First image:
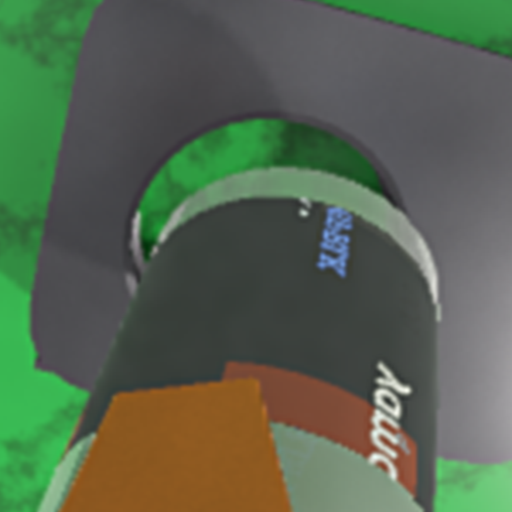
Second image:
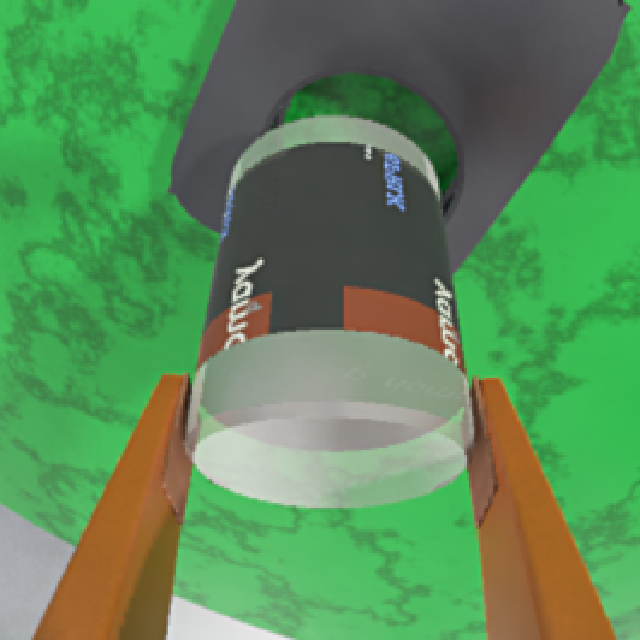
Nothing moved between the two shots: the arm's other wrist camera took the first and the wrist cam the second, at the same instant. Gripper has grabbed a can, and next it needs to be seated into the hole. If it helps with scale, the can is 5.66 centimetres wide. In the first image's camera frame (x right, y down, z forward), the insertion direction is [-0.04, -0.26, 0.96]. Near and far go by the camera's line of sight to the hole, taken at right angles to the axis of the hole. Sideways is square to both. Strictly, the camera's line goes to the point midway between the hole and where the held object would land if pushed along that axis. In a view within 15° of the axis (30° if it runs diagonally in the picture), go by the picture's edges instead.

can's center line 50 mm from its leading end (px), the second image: (331, 352)
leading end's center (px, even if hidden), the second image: (334, 194)
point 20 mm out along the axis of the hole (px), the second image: (344, 199)
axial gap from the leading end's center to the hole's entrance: 25 mm
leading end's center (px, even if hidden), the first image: (294, 285)

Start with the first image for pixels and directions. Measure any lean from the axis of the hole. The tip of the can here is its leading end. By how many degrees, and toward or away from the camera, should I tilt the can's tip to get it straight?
13 degrees, away from the camera.
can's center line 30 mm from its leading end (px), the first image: (271, 391)
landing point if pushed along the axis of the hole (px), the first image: (283, 242)

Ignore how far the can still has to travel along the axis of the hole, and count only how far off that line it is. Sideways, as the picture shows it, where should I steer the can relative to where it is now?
Further left

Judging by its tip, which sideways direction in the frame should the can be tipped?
Left

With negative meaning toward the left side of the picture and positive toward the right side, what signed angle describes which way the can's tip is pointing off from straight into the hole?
+16°
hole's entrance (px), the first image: (268, 254)
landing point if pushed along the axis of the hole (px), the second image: (352, 157)
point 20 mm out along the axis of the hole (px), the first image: (275, 288)
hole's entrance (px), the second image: (358, 169)

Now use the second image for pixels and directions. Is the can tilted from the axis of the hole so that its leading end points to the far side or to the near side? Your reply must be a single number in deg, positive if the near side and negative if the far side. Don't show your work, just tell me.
+10
